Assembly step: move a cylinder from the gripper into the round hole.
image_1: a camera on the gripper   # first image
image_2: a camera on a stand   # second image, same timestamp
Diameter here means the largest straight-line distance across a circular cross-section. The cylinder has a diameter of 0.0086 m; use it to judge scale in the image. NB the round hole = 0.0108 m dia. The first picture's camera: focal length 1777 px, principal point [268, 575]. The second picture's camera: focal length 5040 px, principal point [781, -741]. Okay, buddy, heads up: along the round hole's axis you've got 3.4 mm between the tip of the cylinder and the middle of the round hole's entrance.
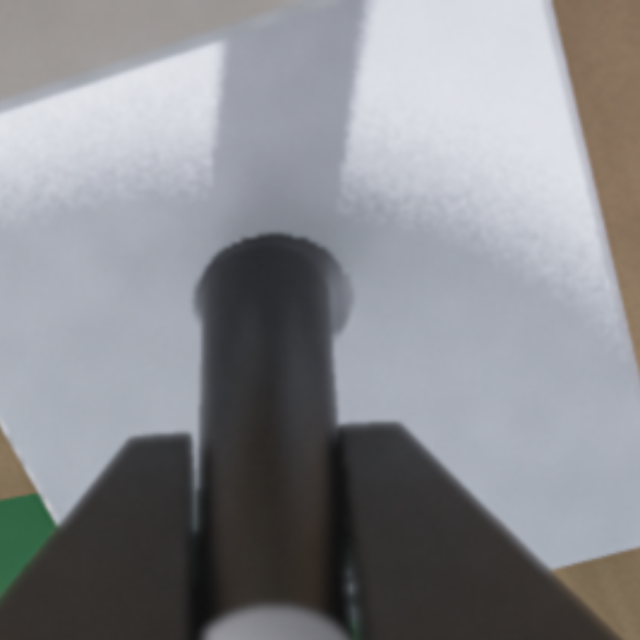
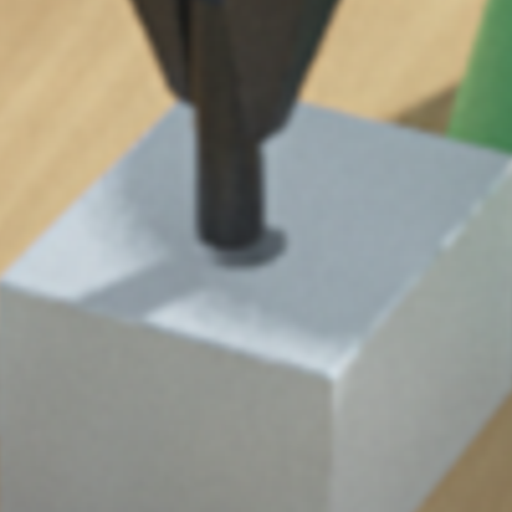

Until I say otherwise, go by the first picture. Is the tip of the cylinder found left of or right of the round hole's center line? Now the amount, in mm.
left, 0.5 mm
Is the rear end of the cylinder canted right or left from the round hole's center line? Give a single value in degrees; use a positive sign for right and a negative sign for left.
-1
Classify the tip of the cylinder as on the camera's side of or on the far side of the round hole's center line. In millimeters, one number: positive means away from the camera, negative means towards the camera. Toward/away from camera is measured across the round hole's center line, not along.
-2.5
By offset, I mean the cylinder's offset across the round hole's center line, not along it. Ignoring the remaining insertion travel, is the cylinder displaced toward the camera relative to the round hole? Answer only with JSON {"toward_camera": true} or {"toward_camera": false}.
{"toward_camera": true}
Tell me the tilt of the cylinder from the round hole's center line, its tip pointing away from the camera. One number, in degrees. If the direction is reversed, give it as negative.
+3
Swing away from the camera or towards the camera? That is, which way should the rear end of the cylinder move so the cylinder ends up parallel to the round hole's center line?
away
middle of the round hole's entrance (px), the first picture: [273, 301]
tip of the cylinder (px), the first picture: [266, 300]
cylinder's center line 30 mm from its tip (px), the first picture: [272, 596]
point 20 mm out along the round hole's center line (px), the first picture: [285, 490]
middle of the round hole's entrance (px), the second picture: [241, 243]
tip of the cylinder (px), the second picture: [230, 230]
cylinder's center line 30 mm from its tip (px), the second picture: [226, 25]
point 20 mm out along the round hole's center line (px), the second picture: [242, 103]
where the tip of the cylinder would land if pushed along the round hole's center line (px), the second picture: [230, 253]
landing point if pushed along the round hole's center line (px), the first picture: [264, 271]
